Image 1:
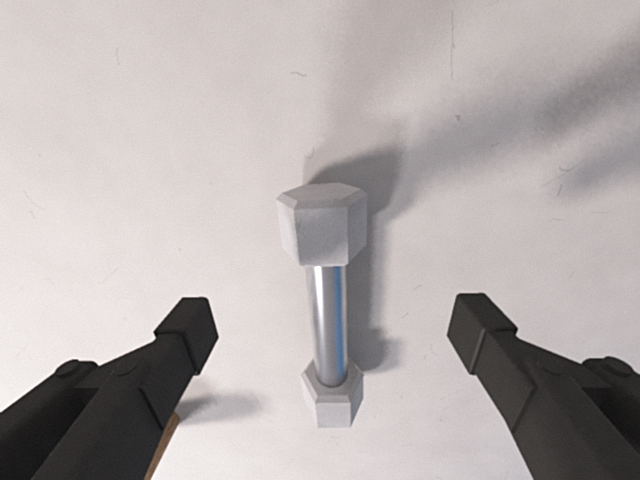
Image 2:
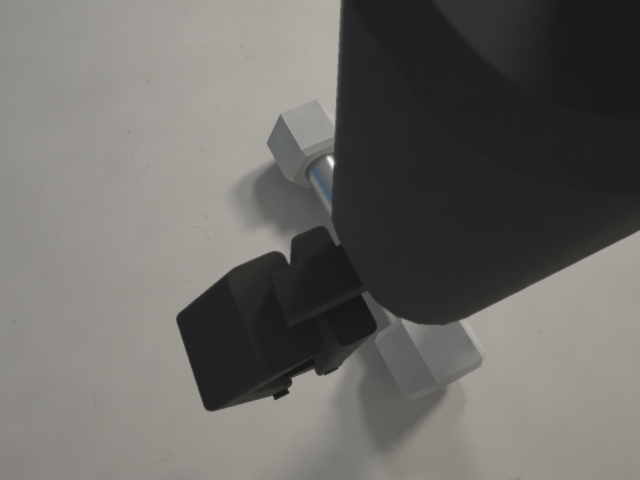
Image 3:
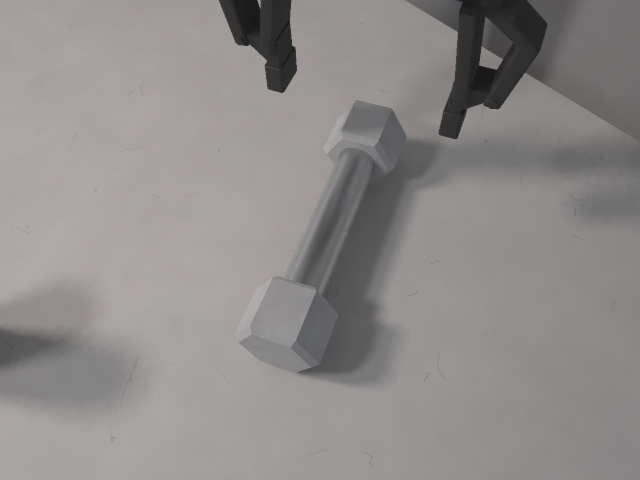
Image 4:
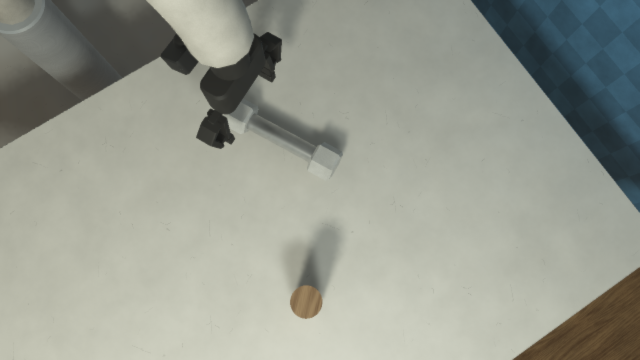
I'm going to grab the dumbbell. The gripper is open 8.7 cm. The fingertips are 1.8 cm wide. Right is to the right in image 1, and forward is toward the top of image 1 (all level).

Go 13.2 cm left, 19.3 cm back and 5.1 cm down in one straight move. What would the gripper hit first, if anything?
The cylinder
